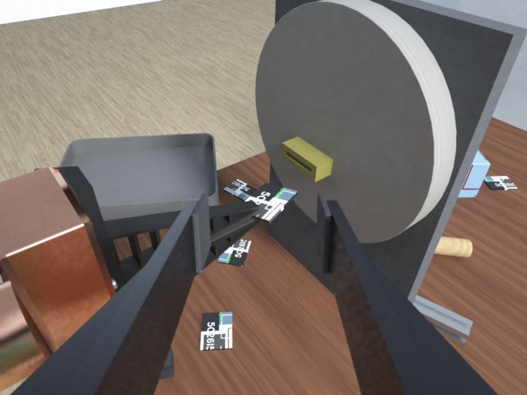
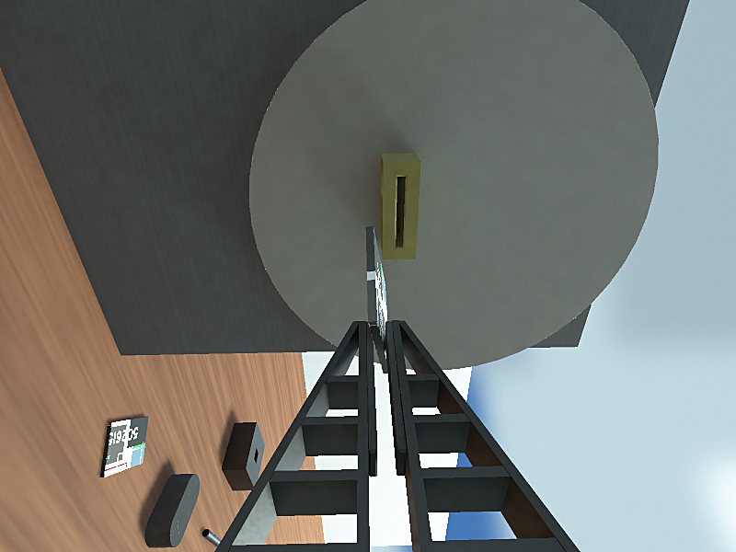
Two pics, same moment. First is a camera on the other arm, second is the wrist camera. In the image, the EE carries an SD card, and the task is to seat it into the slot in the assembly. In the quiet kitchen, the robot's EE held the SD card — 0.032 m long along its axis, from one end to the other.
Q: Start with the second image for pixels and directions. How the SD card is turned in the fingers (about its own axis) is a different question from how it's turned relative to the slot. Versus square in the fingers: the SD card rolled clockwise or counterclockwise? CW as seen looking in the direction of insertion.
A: Counterclockwise
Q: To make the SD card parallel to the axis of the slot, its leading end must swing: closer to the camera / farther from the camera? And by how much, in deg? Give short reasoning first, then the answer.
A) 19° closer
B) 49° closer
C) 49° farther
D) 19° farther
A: Leading end at [376, 256]
30 mm back along its center line: [380, 343]
If it were straight, that would be at [380, 313]
The difference has a component of 33.4 px farther from the camera
At about 3.43 px/mm, that's 33.4 / 3.43 = 9.7 mm
Its tail end leans asin(9.7 / 30) = 19° that way, so its leading end points closer to the camera
Answer: D
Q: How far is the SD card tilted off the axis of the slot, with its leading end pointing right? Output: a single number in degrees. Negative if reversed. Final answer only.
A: +3
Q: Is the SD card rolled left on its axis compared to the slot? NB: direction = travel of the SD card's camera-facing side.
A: Yes
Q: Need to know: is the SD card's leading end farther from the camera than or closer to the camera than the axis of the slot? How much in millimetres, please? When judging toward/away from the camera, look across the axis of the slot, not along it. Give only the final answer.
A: Farther, 5.0 mm
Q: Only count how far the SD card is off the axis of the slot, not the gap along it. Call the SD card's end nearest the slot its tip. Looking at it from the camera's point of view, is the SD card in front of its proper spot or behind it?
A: behind
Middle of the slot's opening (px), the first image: [298, 162]
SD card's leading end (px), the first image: [281, 188]
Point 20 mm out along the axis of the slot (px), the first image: [273, 172]
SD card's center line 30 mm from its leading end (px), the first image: [254, 214]
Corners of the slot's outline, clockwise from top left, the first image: [286, 151], [311, 169], [310, 172], [285, 155]
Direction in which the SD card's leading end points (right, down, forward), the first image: [0.55, -0.52, 0.65]
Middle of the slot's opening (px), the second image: [400, 213]
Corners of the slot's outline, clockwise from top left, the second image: [397, 176], [405, 176], [403, 247], [395, 247]
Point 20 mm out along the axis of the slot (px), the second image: [406, 237]
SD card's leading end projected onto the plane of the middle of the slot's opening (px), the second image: [374, 232]
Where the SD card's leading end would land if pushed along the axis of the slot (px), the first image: [303, 177]
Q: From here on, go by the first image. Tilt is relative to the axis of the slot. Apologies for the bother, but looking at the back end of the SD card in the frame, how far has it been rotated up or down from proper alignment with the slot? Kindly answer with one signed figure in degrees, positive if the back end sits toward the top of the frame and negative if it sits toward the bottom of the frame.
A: -13°
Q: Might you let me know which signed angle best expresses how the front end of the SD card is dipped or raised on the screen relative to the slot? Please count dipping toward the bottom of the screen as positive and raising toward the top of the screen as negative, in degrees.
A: -13°
